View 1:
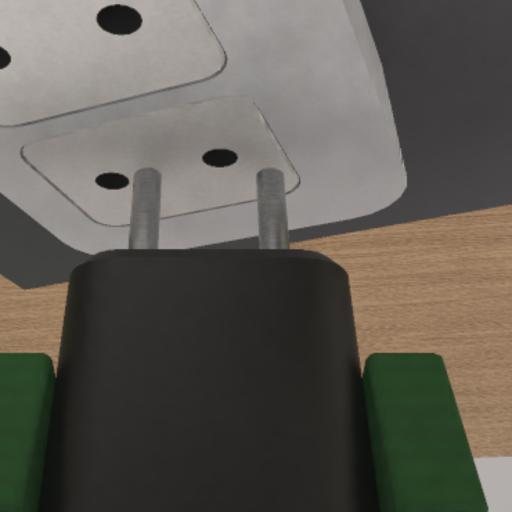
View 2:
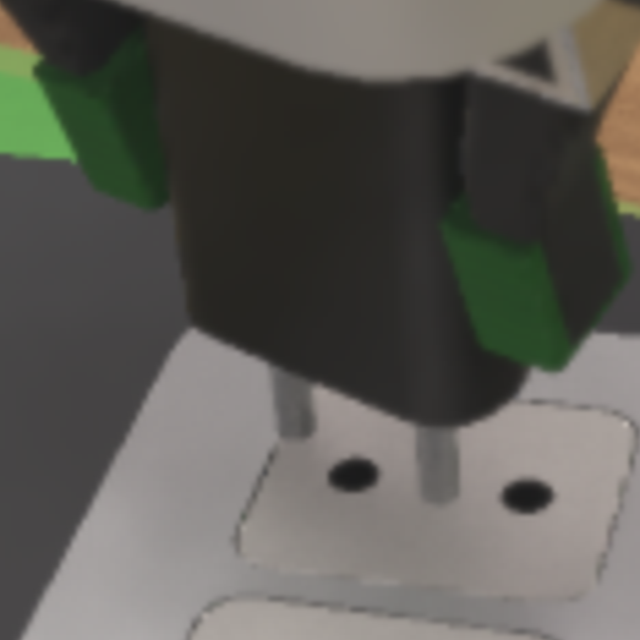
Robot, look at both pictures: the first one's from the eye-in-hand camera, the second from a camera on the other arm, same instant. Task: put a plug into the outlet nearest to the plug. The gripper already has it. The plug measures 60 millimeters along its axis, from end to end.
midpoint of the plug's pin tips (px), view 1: (208, 172)
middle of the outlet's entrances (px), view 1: (164, 169)
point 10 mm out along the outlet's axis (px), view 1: (162, 228)
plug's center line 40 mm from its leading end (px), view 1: (208, 473)
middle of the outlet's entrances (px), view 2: (440, 485)
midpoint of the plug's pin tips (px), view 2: (367, 462)
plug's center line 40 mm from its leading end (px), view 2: (337, 146)
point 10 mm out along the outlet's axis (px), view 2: (434, 413)
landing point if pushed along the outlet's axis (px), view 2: (369, 478)
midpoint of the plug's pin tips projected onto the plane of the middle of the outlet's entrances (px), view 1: (208, 159)

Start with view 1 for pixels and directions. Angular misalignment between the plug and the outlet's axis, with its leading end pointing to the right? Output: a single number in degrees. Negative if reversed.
+1

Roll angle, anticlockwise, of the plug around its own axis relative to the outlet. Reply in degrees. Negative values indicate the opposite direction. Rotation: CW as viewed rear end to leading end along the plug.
-21

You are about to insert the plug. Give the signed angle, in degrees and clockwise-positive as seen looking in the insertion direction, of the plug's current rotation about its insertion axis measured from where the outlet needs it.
+21°

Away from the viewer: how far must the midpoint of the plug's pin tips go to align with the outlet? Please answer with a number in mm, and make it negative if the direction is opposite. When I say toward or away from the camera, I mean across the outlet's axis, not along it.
+3.3

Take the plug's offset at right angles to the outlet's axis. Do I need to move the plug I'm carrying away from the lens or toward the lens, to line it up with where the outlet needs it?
I need to move it away from the lens.

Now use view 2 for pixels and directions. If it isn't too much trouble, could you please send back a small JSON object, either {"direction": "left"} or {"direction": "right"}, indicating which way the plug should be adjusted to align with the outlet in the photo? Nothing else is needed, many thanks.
{"direction": "right"}
